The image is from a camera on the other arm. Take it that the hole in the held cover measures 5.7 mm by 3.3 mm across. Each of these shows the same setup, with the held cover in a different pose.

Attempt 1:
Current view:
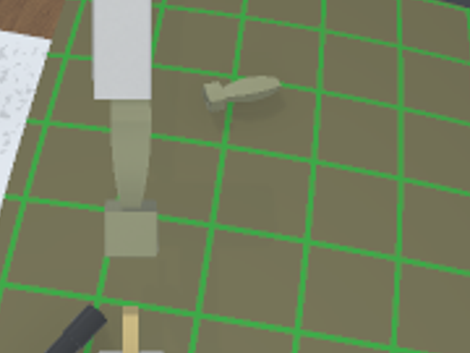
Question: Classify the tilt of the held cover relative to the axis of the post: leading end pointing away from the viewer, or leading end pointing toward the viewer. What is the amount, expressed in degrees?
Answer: 0.0°
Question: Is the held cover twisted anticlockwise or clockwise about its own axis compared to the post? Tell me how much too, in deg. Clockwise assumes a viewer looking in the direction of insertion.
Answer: 0.0°
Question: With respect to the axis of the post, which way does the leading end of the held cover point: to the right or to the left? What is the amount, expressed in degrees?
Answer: 0.0°
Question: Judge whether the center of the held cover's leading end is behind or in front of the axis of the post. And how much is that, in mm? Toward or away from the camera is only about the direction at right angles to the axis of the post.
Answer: 0.0 mm
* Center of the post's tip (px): x=130, y=310
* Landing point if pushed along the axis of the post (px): x=130, y=310

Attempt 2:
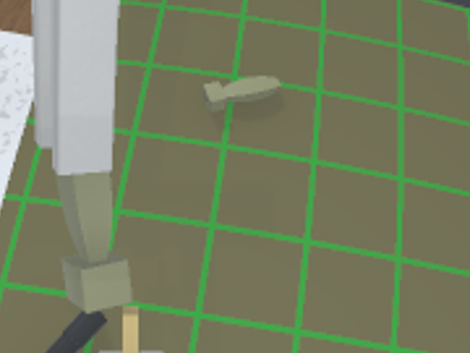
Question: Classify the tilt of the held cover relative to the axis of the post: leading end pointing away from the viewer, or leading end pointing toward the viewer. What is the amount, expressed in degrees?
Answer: Toward, 0.8°
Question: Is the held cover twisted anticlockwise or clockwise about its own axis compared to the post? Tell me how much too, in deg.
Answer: Anticlockwise, 22.7°
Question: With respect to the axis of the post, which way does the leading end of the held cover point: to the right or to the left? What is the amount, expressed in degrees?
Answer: Right, 6.7°
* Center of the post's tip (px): x=130, y=310
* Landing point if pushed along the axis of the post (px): x=99, y=310

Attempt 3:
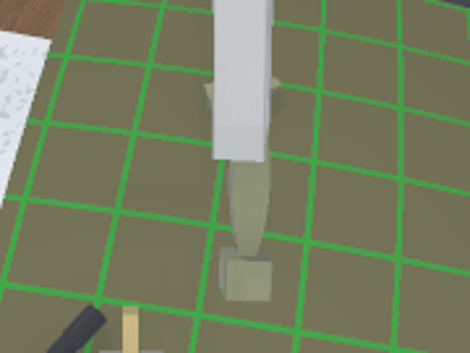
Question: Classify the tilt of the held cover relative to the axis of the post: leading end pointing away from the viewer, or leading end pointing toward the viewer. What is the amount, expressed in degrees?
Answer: Toward, 1.0°
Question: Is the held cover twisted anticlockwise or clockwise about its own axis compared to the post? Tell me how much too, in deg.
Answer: Clockwise, 1.9°
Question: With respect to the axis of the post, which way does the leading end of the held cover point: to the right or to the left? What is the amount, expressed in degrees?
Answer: Right, 0.2°
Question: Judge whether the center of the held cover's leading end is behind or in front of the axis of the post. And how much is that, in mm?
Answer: Behind, 11.4 mm
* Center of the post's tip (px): x=130, y=310
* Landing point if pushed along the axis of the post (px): x=243, y=295

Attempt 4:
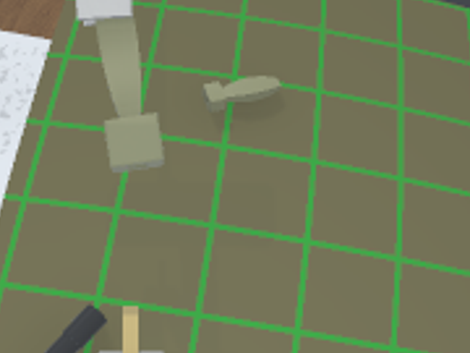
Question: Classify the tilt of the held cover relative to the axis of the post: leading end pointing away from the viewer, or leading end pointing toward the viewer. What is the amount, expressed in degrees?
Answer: Toward, 13.6°
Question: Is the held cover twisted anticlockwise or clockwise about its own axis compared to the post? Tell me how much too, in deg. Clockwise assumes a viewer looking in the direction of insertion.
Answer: 0.0°
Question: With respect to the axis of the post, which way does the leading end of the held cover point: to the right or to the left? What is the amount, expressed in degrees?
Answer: Right, 8.8°
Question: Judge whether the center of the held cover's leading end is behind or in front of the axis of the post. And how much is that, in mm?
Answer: 0.0 mm
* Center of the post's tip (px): x=130, y=310
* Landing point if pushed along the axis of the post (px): x=137, y=310

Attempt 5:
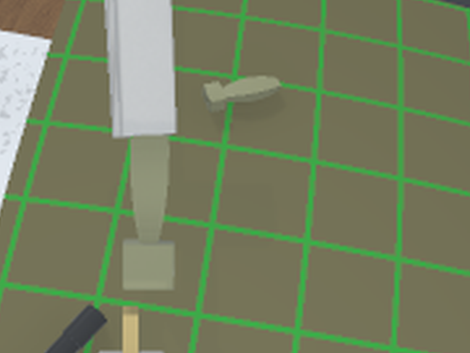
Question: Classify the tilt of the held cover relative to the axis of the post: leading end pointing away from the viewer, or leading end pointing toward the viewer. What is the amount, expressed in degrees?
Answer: Toward, 9.5°
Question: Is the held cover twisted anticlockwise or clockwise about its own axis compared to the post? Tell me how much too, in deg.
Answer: Clockwise, 1.6°
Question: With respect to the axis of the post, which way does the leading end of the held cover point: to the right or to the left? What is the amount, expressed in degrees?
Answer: Left, 0.5°
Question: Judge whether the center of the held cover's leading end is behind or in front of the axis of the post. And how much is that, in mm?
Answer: In front, 0.1 mm
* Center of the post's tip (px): x=130, y=310
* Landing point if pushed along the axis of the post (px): x=147, y=310

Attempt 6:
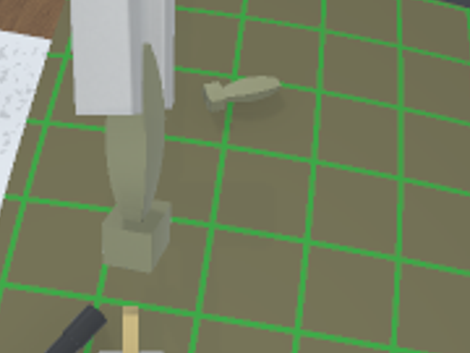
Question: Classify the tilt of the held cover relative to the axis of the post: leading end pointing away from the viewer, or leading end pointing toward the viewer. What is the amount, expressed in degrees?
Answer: Away, 19.2°
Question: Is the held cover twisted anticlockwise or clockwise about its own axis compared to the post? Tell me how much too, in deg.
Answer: Clockwise, 19.8°
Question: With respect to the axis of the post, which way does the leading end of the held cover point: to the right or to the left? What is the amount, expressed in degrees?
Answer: Right, 0.5°
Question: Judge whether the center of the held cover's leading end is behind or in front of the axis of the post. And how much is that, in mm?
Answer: In front, 0.2 mm
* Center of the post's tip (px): x=130, y=310
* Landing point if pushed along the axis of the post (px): x=136, y=310
